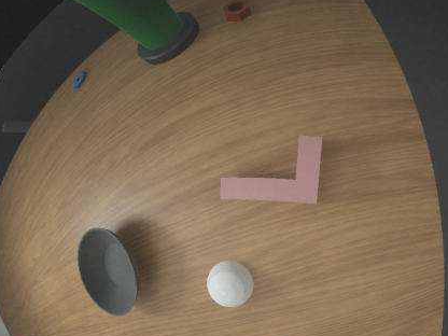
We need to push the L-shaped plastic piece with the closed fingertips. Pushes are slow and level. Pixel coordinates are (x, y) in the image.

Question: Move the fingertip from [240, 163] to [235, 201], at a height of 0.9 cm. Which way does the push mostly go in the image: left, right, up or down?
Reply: down

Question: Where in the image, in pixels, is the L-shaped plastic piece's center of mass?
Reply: [281, 179]

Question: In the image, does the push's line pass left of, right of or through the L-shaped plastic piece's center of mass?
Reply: Left of it

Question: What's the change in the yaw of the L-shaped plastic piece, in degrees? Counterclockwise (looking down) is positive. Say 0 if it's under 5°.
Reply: 28
